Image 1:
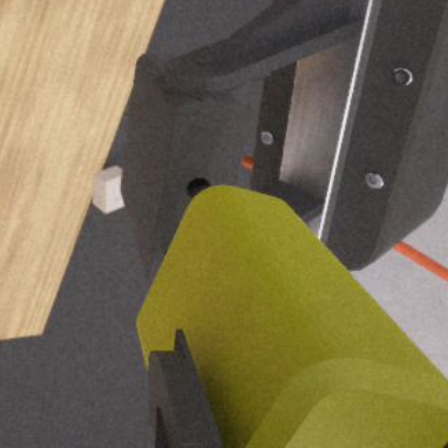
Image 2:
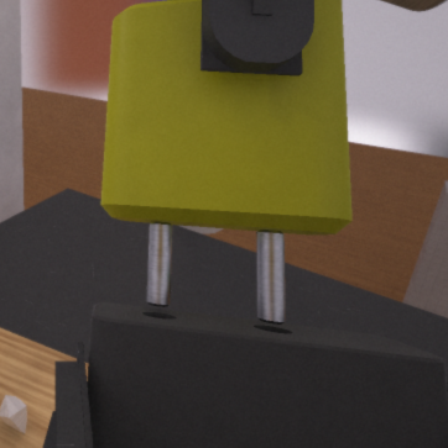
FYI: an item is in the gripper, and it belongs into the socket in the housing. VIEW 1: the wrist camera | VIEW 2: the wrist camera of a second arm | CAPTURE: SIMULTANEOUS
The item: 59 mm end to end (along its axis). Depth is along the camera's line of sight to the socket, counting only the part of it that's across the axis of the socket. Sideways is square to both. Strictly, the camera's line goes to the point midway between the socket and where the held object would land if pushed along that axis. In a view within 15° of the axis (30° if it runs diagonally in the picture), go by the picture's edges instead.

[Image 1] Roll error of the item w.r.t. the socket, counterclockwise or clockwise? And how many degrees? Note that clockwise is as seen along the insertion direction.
13 deg clockwise
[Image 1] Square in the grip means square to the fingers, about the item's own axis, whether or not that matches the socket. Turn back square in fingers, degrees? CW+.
-17°
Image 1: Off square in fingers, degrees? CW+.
+17°
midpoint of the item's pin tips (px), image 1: (185, 225)
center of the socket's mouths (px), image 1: (191, 222)
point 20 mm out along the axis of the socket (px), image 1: (221, 278)
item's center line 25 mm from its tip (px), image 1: (222, 300)
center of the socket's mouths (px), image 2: (214, 322)
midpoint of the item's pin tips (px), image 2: (211, 313)
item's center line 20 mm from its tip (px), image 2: (213, 203)
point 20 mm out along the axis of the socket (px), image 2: (216, 209)
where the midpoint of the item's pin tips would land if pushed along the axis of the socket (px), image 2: (211, 320)
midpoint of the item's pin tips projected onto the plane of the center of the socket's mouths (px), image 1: (184, 222)
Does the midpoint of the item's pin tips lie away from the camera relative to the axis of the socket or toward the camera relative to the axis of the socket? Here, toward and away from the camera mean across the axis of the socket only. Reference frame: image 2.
away
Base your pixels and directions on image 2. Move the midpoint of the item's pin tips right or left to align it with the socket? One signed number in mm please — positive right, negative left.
0.5
